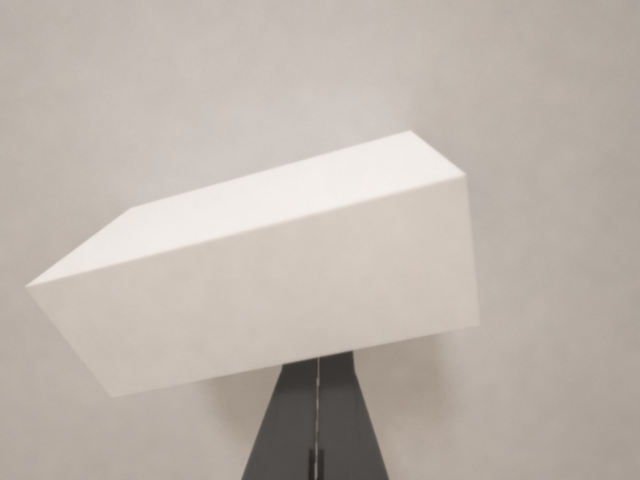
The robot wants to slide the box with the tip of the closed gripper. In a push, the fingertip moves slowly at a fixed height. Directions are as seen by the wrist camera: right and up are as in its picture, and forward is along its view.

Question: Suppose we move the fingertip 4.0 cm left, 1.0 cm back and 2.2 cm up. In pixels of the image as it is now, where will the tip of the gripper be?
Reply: (181, 279)

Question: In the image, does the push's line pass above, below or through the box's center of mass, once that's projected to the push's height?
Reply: Below it

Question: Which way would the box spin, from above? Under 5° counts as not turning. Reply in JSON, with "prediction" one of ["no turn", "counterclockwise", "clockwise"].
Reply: {"prediction": "clockwise"}
